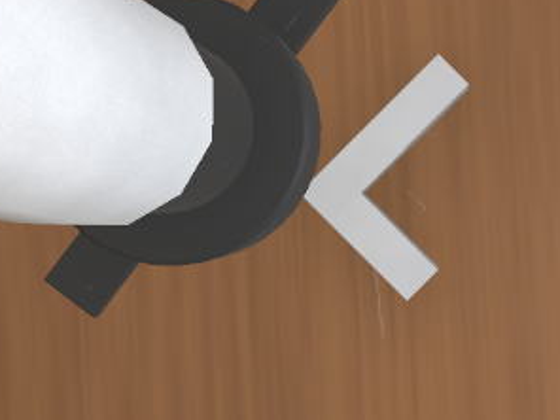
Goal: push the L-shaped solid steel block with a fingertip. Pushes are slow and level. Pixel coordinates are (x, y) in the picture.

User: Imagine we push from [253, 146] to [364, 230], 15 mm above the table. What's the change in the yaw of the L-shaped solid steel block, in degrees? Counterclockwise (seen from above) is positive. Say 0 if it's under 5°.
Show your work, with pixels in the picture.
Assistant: In the picture, it goes mostly right.
The center of mass is at [385, 177].
The push's line passes below the center of mass.
Pushing right, below the center of mass, turns it counterclockwise.
Answer: 31
